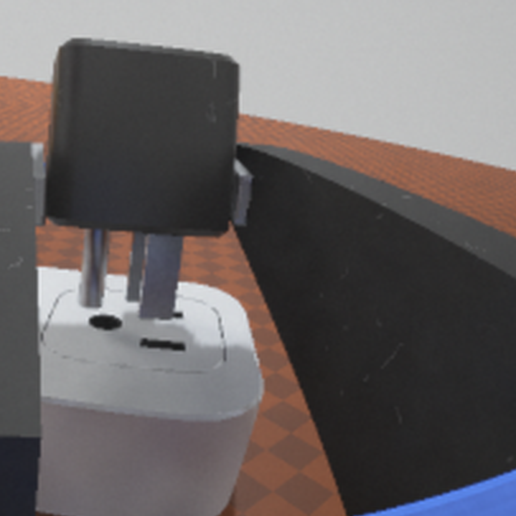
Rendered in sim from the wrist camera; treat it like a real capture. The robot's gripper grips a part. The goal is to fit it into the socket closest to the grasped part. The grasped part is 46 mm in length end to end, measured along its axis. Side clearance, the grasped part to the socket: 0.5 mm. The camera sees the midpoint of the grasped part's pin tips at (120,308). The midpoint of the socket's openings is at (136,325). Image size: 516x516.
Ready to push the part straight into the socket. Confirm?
Not yet. Tilt the part's top 13° toward the camera, pivoting on its tip. Twist it 13° clockwise, as seen from its top. Shift the part 3 mm right. Then guide it straight in.
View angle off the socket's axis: 63°
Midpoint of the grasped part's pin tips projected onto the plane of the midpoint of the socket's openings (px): (118,324)
